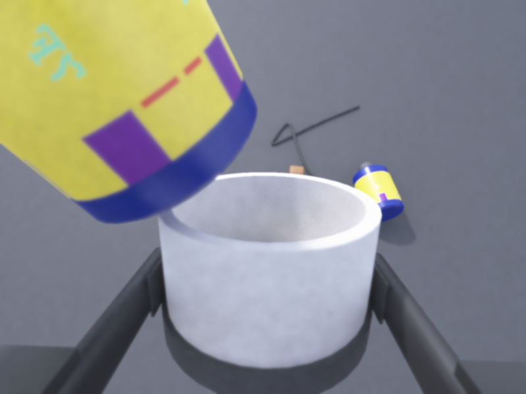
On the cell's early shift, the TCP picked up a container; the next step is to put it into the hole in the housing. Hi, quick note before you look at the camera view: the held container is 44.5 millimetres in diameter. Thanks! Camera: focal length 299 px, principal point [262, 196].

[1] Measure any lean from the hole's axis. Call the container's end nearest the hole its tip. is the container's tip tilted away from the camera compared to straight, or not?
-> yes
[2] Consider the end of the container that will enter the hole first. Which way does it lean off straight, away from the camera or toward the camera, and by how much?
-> Away from the camera, 21°
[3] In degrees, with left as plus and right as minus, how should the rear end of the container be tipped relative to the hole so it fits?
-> -28°
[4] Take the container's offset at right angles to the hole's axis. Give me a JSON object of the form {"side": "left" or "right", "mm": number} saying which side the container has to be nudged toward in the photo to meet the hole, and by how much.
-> {"side": "right", "mm": 22}
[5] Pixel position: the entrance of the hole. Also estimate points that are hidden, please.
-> [268, 199]
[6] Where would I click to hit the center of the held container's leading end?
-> [176, 154]
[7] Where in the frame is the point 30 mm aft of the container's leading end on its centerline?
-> [73, 24]
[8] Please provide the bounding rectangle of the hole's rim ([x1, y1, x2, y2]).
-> [172, 175, 366, 242]
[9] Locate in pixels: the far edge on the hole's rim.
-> [258, 175]
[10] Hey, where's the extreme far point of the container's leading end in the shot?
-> [172, 122]
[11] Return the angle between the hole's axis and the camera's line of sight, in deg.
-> 71 degrees
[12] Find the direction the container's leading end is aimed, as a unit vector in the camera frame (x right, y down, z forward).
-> [0.41, 0.66, 0.63]
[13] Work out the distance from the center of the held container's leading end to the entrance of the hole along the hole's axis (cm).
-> 1.2 cm
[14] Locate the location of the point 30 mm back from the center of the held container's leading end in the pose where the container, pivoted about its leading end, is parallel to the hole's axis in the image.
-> [164, 8]
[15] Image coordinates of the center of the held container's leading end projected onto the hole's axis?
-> [269, 154]
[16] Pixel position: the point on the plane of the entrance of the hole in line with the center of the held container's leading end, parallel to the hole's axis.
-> [179, 200]
